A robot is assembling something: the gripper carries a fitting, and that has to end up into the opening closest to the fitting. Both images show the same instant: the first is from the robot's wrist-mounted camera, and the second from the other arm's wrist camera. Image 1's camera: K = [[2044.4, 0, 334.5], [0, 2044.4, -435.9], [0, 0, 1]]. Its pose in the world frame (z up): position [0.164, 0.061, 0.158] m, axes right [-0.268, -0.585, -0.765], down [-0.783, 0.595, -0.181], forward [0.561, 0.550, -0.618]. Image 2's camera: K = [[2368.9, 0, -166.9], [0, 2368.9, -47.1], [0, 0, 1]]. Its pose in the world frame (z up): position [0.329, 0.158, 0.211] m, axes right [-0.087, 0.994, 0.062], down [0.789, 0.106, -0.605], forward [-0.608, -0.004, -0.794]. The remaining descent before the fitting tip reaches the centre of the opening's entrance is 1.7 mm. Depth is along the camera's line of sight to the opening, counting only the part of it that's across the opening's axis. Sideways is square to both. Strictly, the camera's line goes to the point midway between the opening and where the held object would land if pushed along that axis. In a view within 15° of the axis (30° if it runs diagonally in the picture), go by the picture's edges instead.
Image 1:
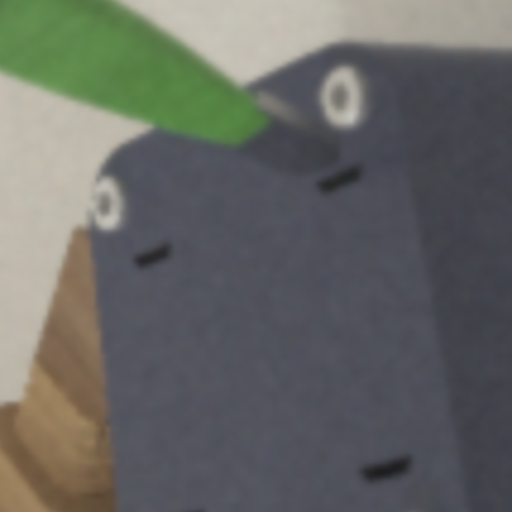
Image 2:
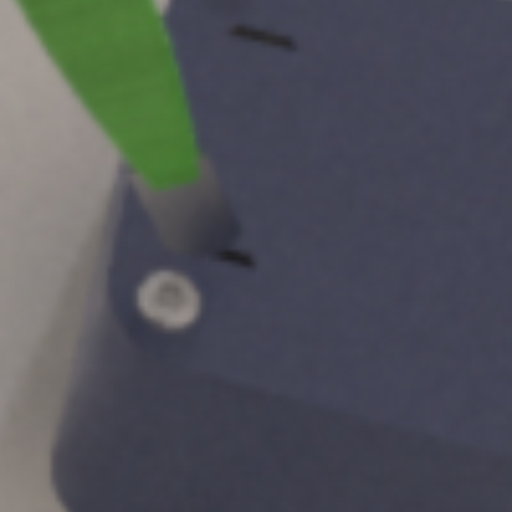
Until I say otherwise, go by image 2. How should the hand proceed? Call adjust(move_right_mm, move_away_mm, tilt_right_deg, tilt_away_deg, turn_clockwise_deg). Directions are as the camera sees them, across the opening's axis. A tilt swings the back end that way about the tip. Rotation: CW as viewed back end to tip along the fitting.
adjust(0.6, 1.3, 21, 11, 20)
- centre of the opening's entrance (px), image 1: (340, 180)
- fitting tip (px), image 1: (328, 164)
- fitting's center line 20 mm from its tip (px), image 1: (208, 106)
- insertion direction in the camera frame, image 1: [0.77, 0.18, 0.62]
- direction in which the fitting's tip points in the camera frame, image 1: [0.48, 0.45, 0.75]
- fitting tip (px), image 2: (212, 252)
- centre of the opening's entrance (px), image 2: (219, 253)
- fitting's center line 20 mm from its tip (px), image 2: (155, 138)
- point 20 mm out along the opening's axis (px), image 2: (268, 125)
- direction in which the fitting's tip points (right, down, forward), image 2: [0.34, 0.54, 0.76]
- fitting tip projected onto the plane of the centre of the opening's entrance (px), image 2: (208, 262)
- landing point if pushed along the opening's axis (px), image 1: (343, 164)
